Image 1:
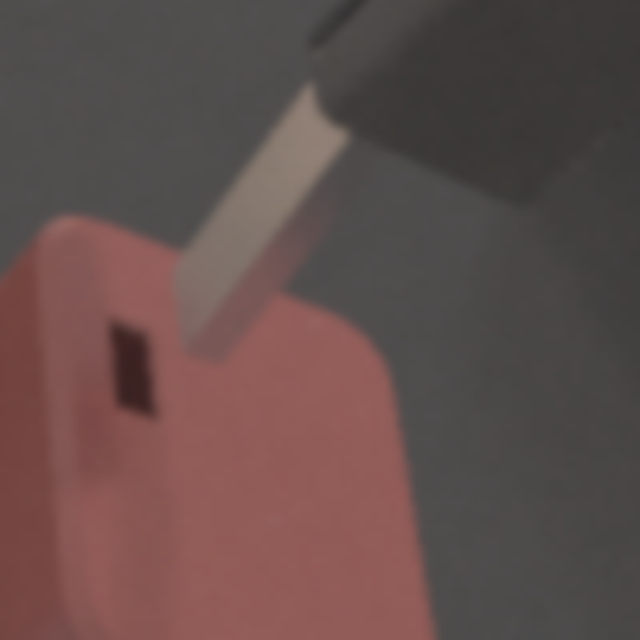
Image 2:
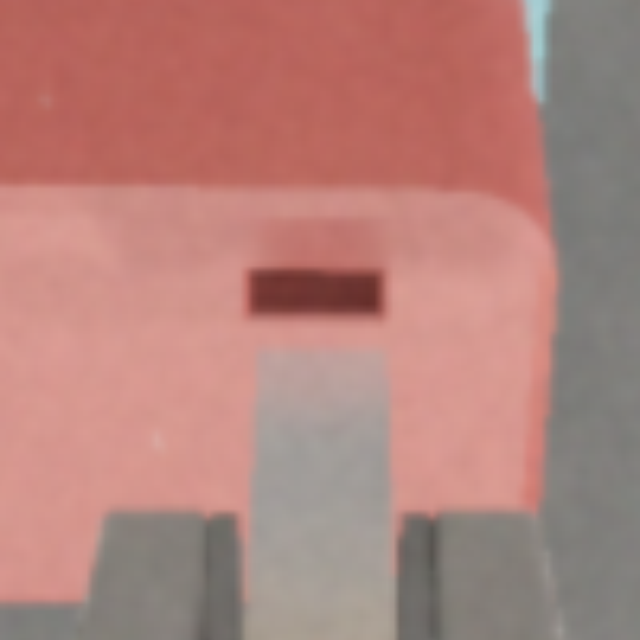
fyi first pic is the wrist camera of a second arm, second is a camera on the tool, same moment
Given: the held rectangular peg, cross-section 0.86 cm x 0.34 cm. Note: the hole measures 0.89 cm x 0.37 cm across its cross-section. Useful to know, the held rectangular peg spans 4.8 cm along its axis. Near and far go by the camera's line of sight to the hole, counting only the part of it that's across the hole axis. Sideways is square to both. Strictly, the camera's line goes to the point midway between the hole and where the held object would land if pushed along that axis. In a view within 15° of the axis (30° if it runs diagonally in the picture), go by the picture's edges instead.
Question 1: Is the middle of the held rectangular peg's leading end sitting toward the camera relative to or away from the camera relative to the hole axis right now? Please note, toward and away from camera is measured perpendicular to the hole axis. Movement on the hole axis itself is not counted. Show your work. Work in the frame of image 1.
Image 1: tip at [196, 317], hole at [135, 368]
Image 2: tip at [322, 370], hole at [314, 296]
Let g be the gap along the axis, d the offset away from image 1's camera, and s the offset to the right in image 1
s ≈ 0.8 mm
In image 1 it looks 6.0 mm out along the axis: 0.8 g + 0.6 d = 6.0
In image 2 it looks 0.6 mm across the axis (right is positive): 0.82 d - 0.57 s = 0.6
Solving: g = 6.5 mm, d = 1.3 mm
So: Away
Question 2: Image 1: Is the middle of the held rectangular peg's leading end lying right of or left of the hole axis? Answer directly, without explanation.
Right
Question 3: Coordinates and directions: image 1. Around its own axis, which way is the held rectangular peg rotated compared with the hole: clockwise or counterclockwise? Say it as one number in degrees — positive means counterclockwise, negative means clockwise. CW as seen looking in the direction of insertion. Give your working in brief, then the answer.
Across its tip, its midline runs from [176, 312] to [215, 323]
Matched to the hole, that would run from [176, 311] to [215, 323]
So it's rolled about 1° counterclockwise
So: 1
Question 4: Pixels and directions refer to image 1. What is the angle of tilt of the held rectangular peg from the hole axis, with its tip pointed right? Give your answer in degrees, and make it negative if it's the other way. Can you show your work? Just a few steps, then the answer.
Tip at [196, 317]
20 mm back along its center line: [326, 146]
If it were straight, that would be at [349, 154]
The difference has a component of 22.5 px left
At about 13.83 px/mm, that's 22.5 / 13.83 = 1.6 mm
Its tail end leans asin(1.6 / 20) = 5° that way, so its tip points right
So: 5
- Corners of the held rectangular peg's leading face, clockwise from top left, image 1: [171, 270], [210, 282], [221, 365], [182, 354]
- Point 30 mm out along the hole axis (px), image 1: [363, 124]
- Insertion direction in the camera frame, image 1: [-0.57, 0.53, 0.63]
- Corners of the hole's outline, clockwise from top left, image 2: [248, 272], [381, 274], [379, 320], [248, 319]
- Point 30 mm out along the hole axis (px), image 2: [311, 580]
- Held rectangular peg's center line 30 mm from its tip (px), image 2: [320, 629]
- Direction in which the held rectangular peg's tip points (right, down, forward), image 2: [0.00, -0.55, 0.83]
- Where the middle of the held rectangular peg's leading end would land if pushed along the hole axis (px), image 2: [322, 313]
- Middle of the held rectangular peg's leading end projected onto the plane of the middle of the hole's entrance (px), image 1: [149, 368]
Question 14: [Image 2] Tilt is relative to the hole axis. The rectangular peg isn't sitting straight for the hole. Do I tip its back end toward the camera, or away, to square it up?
Away
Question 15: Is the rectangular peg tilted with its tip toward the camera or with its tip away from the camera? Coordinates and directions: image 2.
It's tilted 6° with its tip away from the camera.
